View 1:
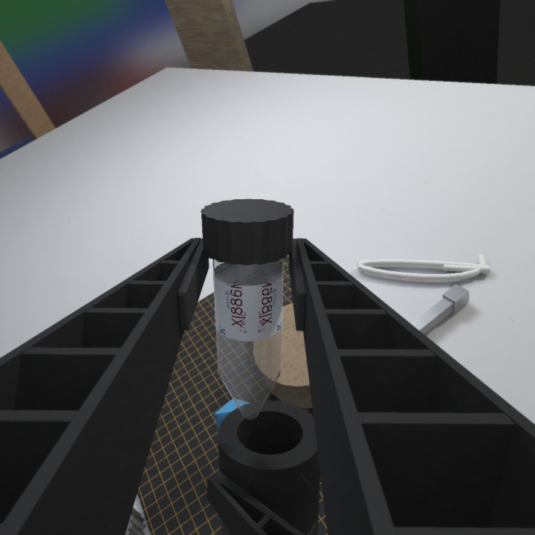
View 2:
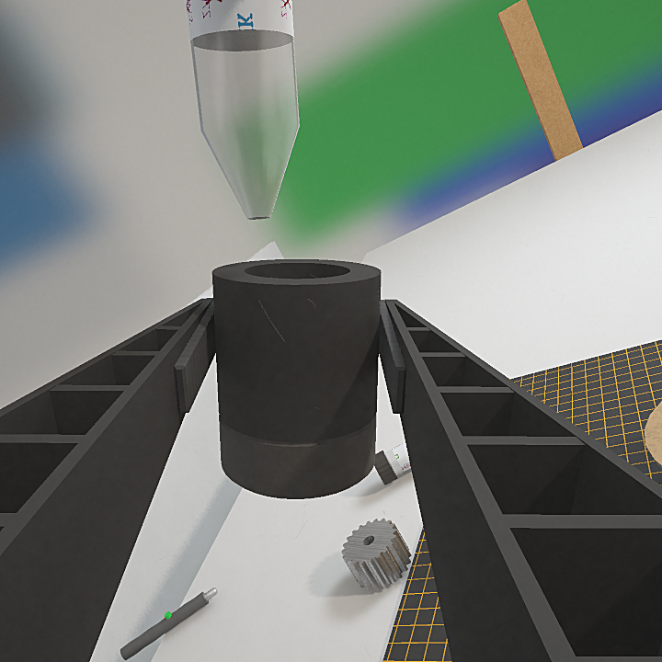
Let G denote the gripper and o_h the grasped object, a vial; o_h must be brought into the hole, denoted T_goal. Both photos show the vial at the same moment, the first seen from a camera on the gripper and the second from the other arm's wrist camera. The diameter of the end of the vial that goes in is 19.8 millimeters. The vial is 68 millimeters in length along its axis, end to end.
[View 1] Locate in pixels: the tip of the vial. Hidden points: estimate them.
[250, 414]

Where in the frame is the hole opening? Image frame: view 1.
[269, 431]

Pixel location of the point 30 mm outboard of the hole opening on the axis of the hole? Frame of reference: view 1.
[270, 353]

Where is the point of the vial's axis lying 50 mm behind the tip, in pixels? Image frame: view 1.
[248, 272]

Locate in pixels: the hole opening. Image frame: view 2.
[297, 270]

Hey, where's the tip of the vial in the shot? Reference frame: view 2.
[258, 218]

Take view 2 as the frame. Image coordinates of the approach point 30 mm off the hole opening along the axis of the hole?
[296, 120]

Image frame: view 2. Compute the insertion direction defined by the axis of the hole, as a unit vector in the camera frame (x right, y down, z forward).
[-0.01, 0.97, 0.25]

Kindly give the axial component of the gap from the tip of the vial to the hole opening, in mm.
10.7 mm

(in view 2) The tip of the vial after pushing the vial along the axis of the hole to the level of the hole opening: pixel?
[260, 268]

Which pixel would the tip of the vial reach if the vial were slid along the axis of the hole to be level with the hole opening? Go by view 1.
[250, 441]

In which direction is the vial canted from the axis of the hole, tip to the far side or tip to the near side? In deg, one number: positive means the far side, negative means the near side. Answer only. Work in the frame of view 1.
4

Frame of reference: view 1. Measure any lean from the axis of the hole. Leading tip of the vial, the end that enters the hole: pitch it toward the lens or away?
Toward the lens

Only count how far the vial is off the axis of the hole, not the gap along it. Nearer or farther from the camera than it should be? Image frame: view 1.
nearer
